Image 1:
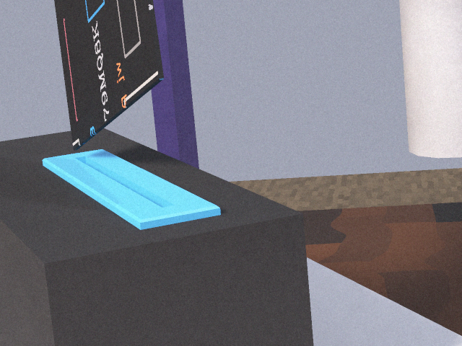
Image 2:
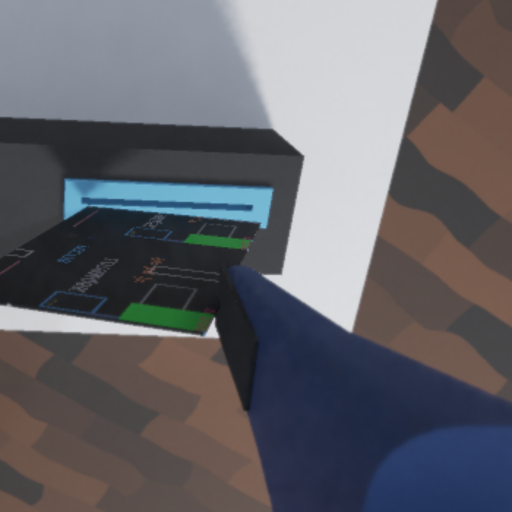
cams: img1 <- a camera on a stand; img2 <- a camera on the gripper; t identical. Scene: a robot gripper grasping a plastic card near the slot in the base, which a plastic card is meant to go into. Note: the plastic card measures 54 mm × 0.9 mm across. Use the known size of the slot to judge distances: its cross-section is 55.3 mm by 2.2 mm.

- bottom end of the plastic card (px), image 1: (113,119)
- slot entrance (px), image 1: (118,178)
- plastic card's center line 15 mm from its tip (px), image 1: (102,39)
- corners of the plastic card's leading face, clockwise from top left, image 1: (75,149), (156,82), (161,81), (79,148)
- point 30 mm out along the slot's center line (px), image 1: (99,14)
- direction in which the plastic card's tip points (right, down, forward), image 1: [0.15, 0.98, -0.14]
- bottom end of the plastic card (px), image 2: (171,214)
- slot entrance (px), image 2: (167,204)
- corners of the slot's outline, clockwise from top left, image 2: (82,197), (252,204), (251,211), (81,204)
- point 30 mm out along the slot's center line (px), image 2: (177,237)
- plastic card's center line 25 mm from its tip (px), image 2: (149,235)
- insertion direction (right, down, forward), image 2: [0.00, -0.46, 0.89]
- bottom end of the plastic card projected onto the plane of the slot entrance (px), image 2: (167,203)
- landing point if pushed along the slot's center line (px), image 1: (120,178)
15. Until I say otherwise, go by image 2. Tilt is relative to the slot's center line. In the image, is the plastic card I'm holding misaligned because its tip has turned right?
Yes
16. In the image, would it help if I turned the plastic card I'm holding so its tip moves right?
No
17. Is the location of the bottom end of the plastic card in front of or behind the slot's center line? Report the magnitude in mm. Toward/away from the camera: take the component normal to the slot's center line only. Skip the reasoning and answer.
0.2 mm in front
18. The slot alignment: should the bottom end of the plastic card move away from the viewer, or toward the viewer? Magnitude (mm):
0.2 mm away
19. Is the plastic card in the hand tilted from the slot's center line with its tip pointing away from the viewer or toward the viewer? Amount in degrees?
12° away
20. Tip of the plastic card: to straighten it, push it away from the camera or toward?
Toward
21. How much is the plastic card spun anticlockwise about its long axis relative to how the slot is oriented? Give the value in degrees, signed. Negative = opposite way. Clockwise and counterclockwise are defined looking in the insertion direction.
3
